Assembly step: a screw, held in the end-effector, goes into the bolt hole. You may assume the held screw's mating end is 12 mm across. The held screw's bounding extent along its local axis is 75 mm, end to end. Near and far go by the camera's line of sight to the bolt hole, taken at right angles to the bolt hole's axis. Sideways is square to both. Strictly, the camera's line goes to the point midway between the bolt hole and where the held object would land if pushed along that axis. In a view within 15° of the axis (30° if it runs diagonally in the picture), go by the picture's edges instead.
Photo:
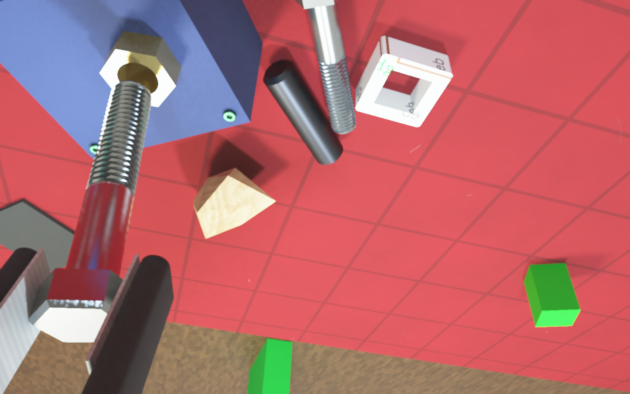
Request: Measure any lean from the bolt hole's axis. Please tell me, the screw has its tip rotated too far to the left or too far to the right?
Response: Too far to the left.
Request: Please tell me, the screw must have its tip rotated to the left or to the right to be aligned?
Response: To the right.
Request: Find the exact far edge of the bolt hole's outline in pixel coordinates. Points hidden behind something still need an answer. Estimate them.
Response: [132, 93]
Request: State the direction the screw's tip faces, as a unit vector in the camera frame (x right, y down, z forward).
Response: [-0.08, -0.78, 0.62]
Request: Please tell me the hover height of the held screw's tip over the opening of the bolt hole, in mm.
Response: 7.5 mm
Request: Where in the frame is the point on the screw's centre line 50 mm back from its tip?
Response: [102, 230]
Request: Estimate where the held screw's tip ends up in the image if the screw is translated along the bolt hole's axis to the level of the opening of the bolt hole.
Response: [138, 79]
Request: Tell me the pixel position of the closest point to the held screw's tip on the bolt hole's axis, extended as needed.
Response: [131, 95]
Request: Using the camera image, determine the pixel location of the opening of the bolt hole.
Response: [138, 79]
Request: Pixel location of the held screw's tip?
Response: [132, 95]
